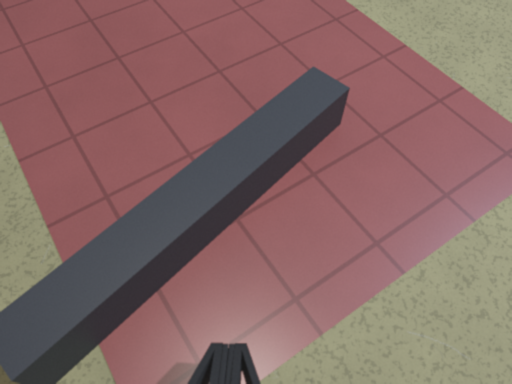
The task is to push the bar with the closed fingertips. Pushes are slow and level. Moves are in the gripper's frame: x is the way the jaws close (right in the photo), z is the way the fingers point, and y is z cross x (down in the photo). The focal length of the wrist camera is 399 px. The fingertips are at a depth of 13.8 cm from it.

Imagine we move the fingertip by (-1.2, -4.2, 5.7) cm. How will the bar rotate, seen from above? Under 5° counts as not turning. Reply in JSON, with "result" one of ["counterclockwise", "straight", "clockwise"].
{"result": "straight"}

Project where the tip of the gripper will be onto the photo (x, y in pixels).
(209, 182)

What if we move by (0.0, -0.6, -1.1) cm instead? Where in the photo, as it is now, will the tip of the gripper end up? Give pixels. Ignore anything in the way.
(226, 363)

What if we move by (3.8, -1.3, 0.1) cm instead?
(342, 322)

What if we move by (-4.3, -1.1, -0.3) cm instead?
(96, 330)

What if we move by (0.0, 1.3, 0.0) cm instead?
(229, 381)
